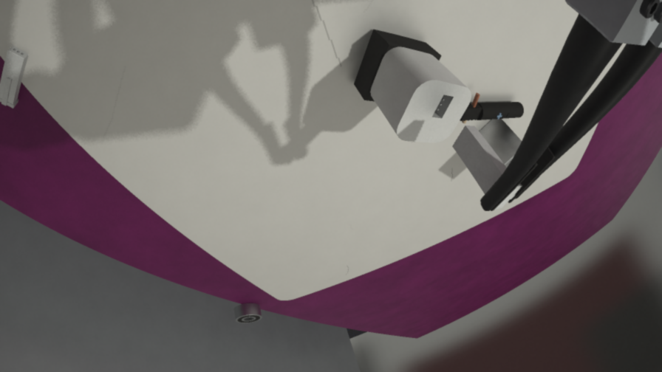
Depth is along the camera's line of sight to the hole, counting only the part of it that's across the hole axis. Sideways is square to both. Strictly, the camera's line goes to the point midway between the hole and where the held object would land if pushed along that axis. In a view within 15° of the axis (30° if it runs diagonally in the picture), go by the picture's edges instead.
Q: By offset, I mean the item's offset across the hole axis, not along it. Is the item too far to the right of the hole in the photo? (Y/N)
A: N

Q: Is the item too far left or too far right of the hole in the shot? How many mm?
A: Left, 1.2 mm

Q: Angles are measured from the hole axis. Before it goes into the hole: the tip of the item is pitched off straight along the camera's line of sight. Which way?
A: Toward the lens

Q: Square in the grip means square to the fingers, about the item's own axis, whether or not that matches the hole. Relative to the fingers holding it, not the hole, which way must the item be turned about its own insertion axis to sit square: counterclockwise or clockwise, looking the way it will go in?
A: Counterclockwise

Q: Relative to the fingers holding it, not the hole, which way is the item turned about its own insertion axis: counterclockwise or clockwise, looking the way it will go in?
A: Clockwise

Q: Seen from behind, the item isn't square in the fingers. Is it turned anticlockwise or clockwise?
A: clockwise
